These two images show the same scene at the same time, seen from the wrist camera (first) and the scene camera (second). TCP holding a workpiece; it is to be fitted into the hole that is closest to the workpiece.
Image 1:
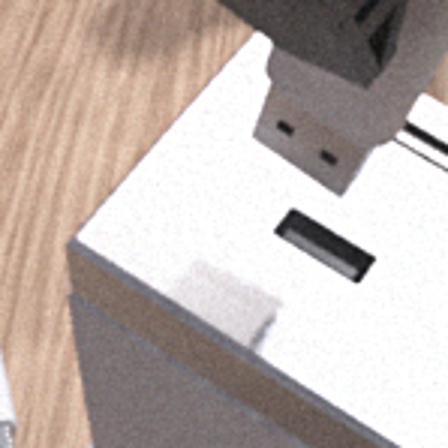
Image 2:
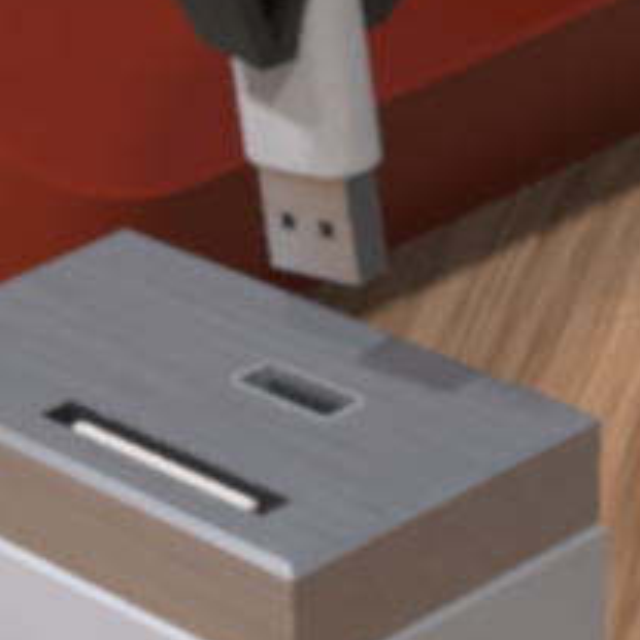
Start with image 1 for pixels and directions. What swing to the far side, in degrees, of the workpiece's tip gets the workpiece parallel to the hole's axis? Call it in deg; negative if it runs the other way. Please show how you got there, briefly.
If it were straight, the workpiece would be seen about 35° from end-on
It's seen about 33° from end-on
Its back end leans 35 - 33 = 2° to the near side, so its tip points to the far side
=> -2
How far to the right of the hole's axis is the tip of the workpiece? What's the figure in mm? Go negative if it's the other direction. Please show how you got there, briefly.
Tip at (305, 156), hole at (324, 245)
Gap along the axis ≈ 15.5 mm
Pushed straight in, it lands at (290, 229)
Its miss has a component of 37.0 px left
Scale that way ≈ 8.5 px/mm
Offset = 37.0 / 8.5 = 4.4 mm
=> -4.4
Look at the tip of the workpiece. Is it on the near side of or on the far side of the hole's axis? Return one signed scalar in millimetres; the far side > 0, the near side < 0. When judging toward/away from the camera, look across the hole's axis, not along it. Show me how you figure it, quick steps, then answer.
Image 1: tip at (305, 156), hole at (324, 245)
Image 2: tip at (329, 269), hole at (297, 390)
Let g be the gap along the axis, d the offset away from image 1's camera, and s the offset to the right in image 1
s ≈ -4.3 mm
In image 1 it looks 8.6 mm out along the axis: 0.51 g + 0.86 d + 0.03 s = 8.6
In image 2 it looks 12.5 mm out along the axis: 0.88 g - 0.43 d + 0.18 s = 12.5
Solving: g = 15.5 mm, d = 0.9 mm
=> 0.9
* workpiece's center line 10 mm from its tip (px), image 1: (328, 105)
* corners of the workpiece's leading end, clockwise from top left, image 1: (270, 111), (362, 174), (341, 202), (247, 138)
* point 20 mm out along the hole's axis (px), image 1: (349, 149)
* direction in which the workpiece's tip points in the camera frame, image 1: [-0.20, 0.41, 0.89]
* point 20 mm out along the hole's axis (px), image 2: (292, 219)
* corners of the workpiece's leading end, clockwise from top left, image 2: (271, 266), (302, 251), (389, 271), (358, 286)
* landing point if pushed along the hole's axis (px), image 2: (333, 402)
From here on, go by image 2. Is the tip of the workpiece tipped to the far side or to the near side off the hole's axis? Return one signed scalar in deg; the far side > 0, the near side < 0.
-5
